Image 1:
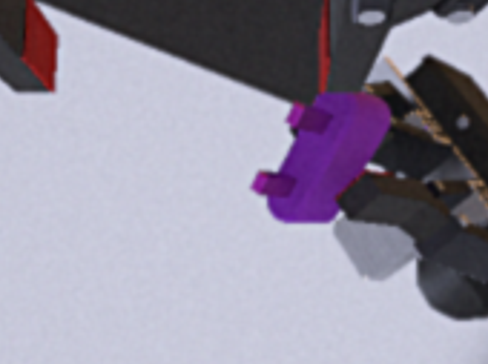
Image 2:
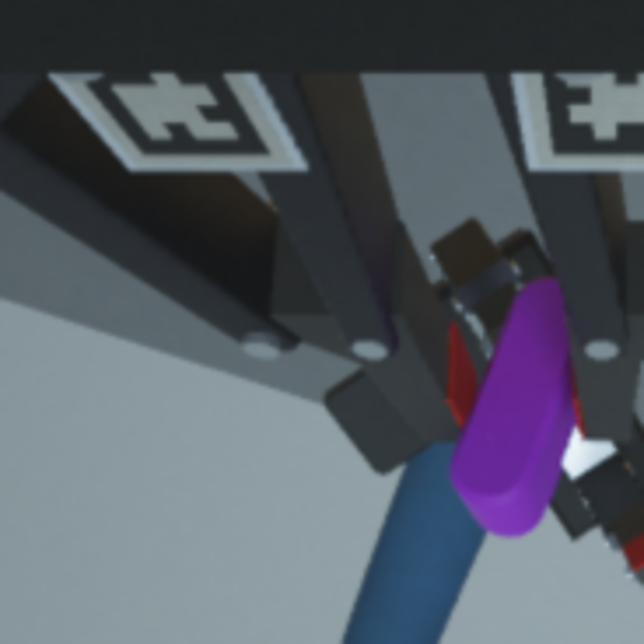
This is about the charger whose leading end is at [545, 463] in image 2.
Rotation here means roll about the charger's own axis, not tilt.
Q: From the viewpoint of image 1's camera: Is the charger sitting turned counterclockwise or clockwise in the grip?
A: Counterclockwise
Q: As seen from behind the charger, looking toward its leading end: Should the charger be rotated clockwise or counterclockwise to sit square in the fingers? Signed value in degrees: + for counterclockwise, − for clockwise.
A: 19
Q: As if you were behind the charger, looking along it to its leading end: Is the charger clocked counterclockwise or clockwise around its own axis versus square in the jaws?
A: Clockwise
